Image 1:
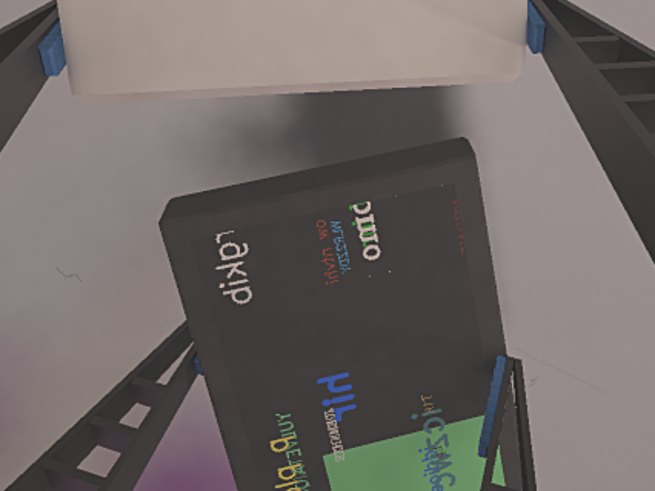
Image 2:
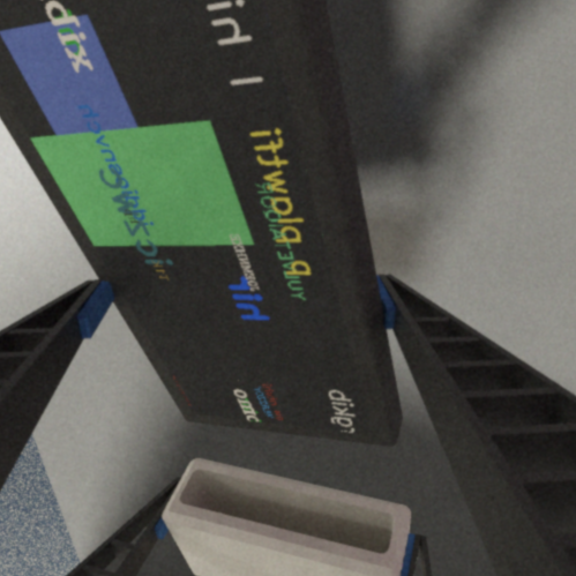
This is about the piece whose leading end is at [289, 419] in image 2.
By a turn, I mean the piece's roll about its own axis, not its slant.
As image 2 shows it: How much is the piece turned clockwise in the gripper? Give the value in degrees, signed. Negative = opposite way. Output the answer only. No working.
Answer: +23
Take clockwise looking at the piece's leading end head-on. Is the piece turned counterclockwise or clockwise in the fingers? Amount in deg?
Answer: 23° counterclockwise
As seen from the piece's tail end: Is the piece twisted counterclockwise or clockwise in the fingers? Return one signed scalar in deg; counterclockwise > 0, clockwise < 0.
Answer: -23
